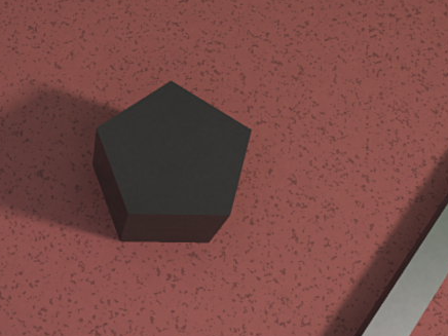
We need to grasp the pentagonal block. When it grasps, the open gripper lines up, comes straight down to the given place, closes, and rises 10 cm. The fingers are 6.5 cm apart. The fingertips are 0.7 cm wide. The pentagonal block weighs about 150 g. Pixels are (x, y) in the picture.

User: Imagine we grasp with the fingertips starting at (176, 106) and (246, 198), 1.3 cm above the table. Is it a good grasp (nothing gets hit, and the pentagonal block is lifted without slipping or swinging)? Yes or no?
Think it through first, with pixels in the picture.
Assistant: Way in: clear.
The fingers overlap it by 3.1 cm from their tips.
They meet a corner or a slope.
That's too steep for friction to hold.
Answer: No
